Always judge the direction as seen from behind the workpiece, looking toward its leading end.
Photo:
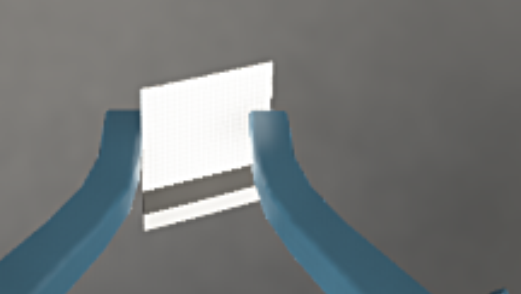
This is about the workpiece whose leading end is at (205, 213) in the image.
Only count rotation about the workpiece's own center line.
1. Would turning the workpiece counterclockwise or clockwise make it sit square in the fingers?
Clockwise
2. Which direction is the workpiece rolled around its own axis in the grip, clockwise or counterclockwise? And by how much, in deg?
24.5 degrees counterclockwise
